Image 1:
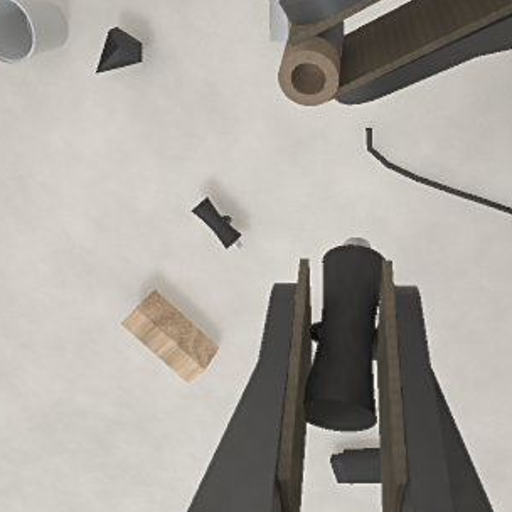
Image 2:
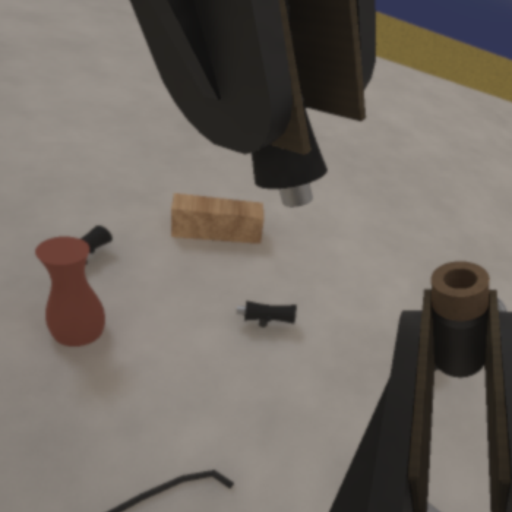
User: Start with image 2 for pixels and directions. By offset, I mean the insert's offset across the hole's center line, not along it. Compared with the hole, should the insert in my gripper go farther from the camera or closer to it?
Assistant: It should go closer to the camera.
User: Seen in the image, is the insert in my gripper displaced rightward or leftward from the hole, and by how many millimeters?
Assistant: Leftward, 28.4 mm
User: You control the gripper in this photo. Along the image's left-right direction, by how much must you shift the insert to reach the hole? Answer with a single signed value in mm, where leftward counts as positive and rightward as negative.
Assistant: -28.4 mm
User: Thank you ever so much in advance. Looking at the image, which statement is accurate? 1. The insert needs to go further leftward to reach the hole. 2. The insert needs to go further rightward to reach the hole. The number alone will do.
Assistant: 2
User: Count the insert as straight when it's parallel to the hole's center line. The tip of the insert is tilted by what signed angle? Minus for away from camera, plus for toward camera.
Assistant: +6°
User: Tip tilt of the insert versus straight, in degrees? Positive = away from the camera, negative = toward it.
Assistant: -6°
